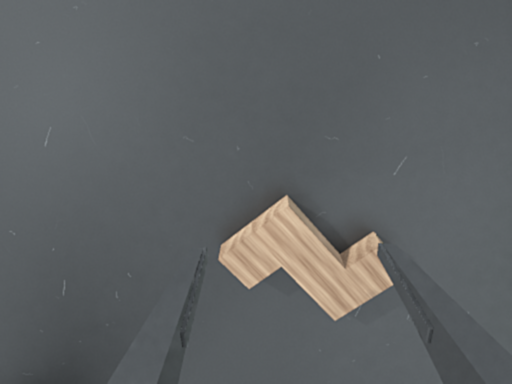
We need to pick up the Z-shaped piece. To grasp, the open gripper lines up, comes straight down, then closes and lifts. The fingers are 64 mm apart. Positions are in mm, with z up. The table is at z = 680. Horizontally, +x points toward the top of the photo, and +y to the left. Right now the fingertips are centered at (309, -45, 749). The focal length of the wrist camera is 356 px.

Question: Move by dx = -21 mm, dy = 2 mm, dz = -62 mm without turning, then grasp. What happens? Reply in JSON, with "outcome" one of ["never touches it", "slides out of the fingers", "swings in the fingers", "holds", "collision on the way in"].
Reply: {"outcome": "slides out of the fingers"}

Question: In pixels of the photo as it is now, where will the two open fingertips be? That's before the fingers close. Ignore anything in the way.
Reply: (221, 225) and (335, 222)

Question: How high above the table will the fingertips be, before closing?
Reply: 7 mm

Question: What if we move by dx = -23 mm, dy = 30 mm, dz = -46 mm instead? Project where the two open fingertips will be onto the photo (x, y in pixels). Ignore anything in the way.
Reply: (164, 241) and (286, 238)

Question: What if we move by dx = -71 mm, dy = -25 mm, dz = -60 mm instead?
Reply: (267, 299) and (372, 297)
